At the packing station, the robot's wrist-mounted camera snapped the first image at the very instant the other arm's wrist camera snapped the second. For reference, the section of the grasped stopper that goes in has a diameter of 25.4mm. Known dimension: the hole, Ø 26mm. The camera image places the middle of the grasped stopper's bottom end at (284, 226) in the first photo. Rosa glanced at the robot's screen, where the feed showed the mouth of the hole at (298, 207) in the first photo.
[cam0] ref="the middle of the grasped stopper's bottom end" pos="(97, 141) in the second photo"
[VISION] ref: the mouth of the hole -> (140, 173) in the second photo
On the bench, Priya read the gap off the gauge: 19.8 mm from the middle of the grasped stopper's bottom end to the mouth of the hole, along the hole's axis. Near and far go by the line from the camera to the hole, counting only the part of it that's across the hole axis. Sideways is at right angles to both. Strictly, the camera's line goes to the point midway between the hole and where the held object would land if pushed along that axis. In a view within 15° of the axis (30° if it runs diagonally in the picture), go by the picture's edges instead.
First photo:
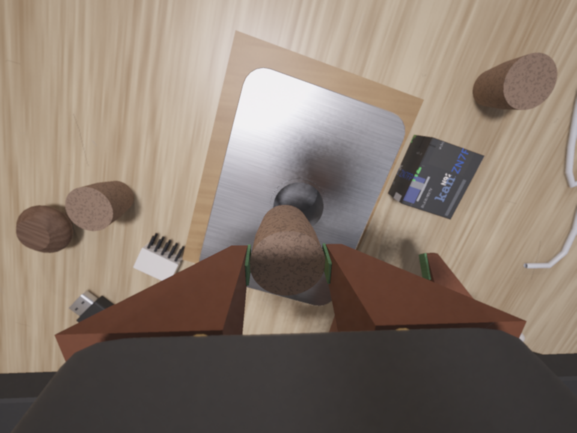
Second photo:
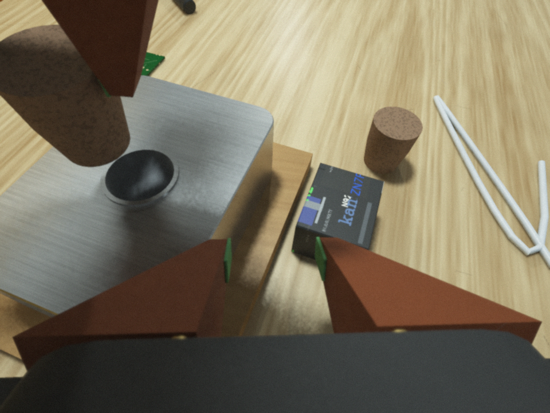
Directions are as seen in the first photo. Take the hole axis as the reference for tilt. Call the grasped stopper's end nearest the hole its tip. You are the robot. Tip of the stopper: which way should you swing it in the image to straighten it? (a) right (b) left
a
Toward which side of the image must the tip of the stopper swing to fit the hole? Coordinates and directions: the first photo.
Right
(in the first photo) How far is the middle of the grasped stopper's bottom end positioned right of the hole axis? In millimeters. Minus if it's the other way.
-7.3
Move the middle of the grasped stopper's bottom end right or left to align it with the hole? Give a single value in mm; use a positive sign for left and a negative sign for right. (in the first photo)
-7.3
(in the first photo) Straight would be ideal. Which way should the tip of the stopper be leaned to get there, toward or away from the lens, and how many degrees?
Away from the lens, 5°
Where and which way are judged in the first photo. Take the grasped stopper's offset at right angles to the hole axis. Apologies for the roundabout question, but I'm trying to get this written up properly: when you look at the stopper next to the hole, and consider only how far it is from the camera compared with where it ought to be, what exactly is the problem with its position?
It's too far from the camera
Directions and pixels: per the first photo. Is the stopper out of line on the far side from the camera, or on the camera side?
On the far side from the camera, 2.5 mm.
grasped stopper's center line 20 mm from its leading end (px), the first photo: (286, 248)
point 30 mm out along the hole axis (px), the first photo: (301, 228)
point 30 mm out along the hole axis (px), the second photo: (109, 112)
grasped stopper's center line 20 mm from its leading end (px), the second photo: (67, 94)
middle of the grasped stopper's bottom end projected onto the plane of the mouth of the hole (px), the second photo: (119, 178)
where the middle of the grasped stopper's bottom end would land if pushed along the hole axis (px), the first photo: (284, 212)
